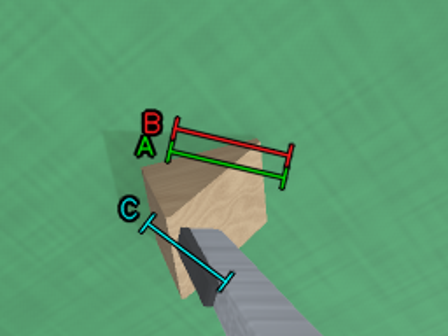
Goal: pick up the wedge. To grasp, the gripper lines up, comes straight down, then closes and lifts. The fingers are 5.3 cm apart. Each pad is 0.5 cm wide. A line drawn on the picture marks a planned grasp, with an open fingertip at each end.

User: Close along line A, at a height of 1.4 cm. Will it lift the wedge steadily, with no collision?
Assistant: No
